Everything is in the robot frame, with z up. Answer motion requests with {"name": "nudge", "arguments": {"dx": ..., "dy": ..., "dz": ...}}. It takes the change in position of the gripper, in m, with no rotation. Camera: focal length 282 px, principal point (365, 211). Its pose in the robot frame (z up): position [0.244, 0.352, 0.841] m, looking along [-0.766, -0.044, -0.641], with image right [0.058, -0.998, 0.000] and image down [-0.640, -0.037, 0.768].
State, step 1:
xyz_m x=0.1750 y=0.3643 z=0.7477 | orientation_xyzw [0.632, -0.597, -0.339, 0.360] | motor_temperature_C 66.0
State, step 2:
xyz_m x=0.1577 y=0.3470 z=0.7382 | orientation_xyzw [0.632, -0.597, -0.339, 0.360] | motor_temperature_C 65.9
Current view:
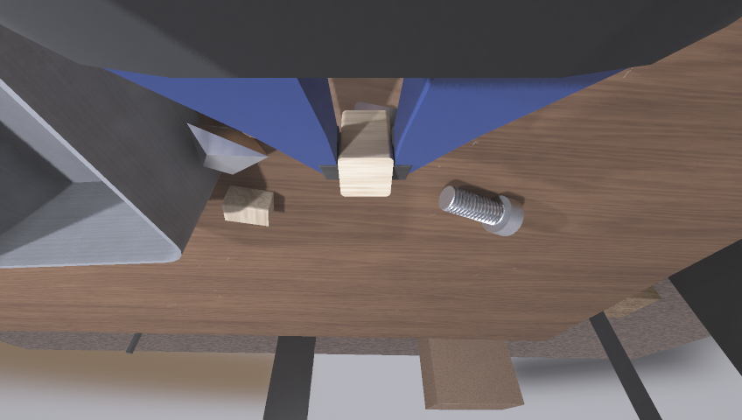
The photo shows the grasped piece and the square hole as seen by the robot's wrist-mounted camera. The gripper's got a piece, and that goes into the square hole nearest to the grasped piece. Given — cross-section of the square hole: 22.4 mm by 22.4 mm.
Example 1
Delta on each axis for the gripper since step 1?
x=-0.0173 y=-0.0173 z=-0.0095
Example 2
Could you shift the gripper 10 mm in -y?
{"name": "nudge", "arguments": {"dx": 0.0000, "dy": -0.0100, "dz": 0.0000}}
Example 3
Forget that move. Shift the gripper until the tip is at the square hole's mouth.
{"name": "nudge", "arguments": {"dx": -0.0025, "dy": -0.0041, "dz": -0.0086}}
